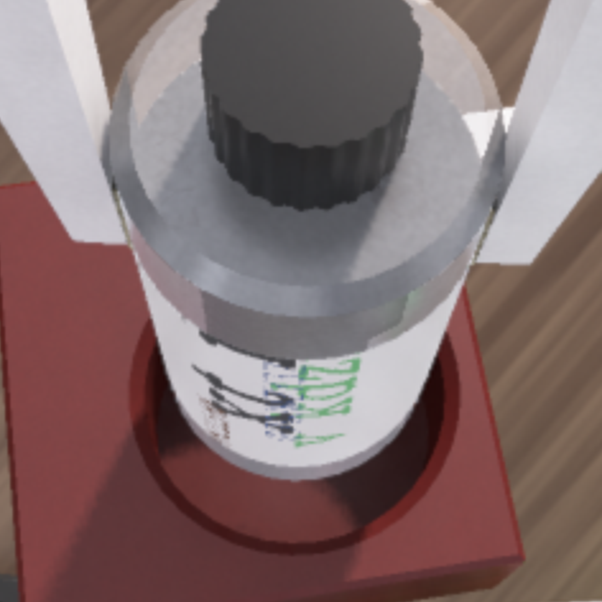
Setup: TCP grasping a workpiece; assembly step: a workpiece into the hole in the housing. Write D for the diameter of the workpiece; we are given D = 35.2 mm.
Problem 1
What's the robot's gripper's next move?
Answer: It's lined up and straight, so guide it straight in.

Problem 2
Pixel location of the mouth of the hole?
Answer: [295, 387]

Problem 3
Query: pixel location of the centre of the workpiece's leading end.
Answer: [296, 357]

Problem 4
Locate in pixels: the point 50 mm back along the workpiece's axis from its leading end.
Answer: [303, 213]

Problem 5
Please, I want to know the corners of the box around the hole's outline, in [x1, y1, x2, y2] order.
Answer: [143, 246, 446, 540]

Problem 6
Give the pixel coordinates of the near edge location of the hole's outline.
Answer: [287, 540]

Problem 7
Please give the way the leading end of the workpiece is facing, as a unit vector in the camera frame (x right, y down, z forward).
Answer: [-0.02, 0.37, 0.93]

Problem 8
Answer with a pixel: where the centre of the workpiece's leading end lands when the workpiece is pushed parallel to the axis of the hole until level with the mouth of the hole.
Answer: [295, 370]

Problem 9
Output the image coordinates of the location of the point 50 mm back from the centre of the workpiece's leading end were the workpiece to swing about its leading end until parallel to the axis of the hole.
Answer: [304, 210]
